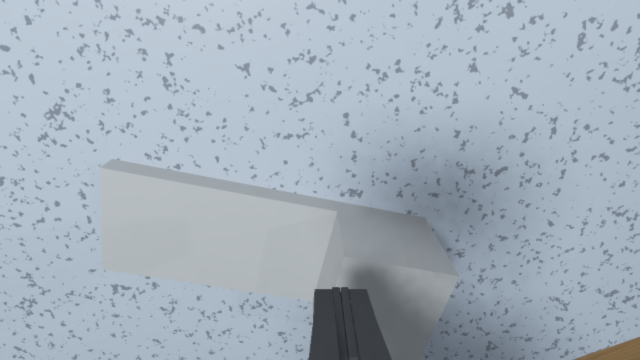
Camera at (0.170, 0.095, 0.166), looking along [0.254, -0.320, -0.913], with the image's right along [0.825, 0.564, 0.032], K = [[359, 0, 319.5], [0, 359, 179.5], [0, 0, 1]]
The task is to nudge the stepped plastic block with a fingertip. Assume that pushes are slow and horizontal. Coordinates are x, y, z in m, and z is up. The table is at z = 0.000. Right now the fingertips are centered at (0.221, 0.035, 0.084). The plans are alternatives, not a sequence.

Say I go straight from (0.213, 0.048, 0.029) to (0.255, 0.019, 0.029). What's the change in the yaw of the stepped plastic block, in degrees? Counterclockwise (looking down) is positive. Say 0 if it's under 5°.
-23

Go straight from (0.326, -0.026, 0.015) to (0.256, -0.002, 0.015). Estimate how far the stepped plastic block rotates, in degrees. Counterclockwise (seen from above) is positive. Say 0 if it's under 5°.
11

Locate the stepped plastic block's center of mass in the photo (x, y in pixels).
(318, 265)

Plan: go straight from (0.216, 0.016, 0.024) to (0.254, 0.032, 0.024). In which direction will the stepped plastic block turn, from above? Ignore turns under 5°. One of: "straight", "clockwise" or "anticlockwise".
clockwise

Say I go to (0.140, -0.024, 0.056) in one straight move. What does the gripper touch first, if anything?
Nothing

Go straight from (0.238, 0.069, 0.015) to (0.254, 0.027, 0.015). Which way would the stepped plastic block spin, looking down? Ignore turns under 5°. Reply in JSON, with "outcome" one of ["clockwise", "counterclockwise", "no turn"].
{"outcome": "clockwise"}

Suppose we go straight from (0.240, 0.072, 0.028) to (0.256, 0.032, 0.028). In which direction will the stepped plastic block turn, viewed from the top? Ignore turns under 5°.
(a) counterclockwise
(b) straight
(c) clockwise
c

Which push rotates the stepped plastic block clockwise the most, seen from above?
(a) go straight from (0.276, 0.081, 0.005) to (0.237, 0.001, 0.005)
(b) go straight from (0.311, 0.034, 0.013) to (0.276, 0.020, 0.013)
(a)

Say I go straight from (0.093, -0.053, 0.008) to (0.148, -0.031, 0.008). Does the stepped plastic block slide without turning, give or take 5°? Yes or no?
Yes

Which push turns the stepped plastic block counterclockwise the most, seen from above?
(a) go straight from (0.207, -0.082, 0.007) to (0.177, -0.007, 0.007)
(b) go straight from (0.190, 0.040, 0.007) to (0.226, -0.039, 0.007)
(b)
